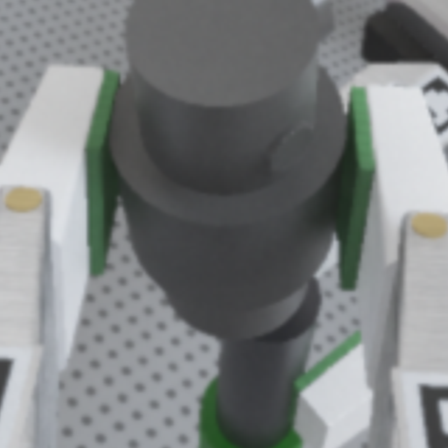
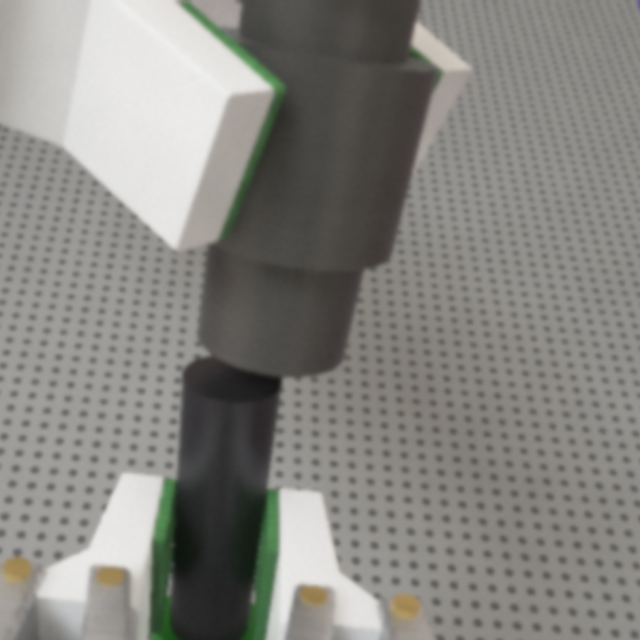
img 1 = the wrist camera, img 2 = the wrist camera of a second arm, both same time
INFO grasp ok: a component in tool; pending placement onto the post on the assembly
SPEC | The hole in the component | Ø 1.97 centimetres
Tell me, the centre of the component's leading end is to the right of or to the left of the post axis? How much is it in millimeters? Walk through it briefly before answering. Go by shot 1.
Leading end at (235, 270), post at (272, 296)
Gap along the axis ≈ 5.4 mm
Pushed straight on, it lands at (233, 283)
Its miss has a component of 39.6 px to the left
Scale that way ≈ 5.41 px/mm
Offset = 39.6 / 5.41 = 7.3 mm
So: 7.3 mm left
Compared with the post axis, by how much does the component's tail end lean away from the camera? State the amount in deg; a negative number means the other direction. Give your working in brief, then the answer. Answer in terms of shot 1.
Leading end at (235, 270)
50 mm back along its center line: (226, 110)
If it were straight, that would be at (248, 113)
The difference has a component of 0.6 px further from the camera
At about 5.71 px/mm, that's 0.6 / 5.71 = 0.1 mm
Its tail end leans asin(0.1 / 50) = 0° that way
So: 0
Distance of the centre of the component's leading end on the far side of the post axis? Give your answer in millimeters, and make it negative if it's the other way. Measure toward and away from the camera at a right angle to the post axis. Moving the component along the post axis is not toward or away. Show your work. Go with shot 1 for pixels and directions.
Shot 1: leading end at (235, 270), post at (272, 296)
Shot 2: leading end at (270, 344), post at (232, 377)
Let g be the gap along the axis, d the offset away from shot 1's camera, and s the offset to the right in shot 1
s ≈ -7.3 mm
In shot 1 it looks 3.4 mm out along the axis: 0.43 g + 0.9 d + 0.04 s = 3.4
In shot 2 it looks 6.6 mm out along the axis: 0.88 g - 0.34 d - 0.33 s = 6.6
Solving: g = 5.4 mm, d = 1.5 mm
So: 1.5
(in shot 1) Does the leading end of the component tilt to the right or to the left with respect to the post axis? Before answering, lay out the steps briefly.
Leading end at (235, 270)
50 mm back along its center line: (226, 110)
If it were straight, that would be at (248, 113)
The difference has a component of 22.0 px to the left
At about 6.96 px/mm, that's 22.0 / 6.96 = 3.2 mm
Its tail end leans asin(3.2 / 50) = 4° that way, so its leading end points to the right
So: Right
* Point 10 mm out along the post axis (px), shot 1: (276, 271)
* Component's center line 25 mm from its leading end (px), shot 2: (295, 203)
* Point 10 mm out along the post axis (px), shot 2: (237, 326)
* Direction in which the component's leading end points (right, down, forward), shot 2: [-0.13, 0.81, 0.57]
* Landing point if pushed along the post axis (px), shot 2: (267, 370)
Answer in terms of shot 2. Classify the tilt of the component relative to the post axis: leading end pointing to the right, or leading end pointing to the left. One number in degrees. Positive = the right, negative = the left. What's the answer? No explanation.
-3
